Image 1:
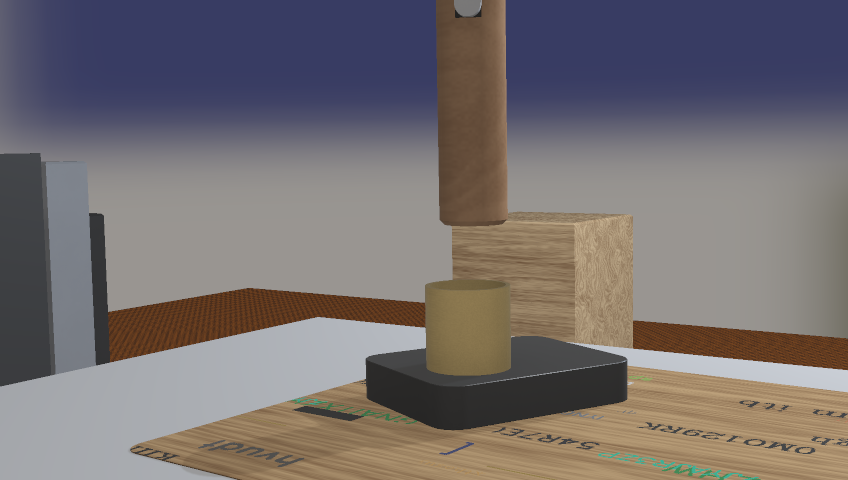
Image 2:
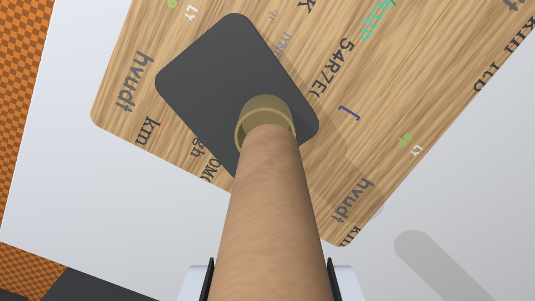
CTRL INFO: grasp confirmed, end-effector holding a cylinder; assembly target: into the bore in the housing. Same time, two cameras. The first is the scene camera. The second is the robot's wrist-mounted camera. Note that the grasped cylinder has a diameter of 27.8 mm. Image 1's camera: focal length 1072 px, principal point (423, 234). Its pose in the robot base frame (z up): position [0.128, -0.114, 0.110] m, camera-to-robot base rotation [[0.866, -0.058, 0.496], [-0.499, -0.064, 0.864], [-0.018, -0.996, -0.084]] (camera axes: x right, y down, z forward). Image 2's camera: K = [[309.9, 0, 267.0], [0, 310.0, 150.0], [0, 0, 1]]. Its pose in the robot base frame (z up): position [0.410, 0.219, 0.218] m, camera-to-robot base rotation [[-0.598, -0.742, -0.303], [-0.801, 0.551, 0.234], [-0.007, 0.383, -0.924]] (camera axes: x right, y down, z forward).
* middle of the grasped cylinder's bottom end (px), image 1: (473, 224)
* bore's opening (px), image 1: (467, 284)
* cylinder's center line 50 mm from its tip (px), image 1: (471, 100)
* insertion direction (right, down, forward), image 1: [0.02, 1.00, 0.08]
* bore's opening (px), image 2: (265, 137)
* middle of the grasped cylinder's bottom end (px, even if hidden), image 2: (270, 149)
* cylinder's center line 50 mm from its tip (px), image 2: (270, 204)
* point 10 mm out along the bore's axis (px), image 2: (264, 144)
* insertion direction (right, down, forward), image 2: [0.01, -0.38, 0.92]
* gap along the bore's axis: 25.3 mm
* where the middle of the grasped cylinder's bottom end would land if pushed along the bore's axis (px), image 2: (270, 132)
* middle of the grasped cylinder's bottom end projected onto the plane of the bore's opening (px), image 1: (474, 285)

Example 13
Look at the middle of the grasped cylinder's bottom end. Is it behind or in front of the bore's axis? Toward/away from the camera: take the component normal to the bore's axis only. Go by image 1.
in front

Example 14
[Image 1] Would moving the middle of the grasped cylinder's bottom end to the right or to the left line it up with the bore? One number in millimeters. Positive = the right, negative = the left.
-2.9

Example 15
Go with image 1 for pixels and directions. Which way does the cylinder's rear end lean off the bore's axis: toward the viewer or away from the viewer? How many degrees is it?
0.0°

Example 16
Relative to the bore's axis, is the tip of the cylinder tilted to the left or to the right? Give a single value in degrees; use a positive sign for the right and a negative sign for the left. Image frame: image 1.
0.0
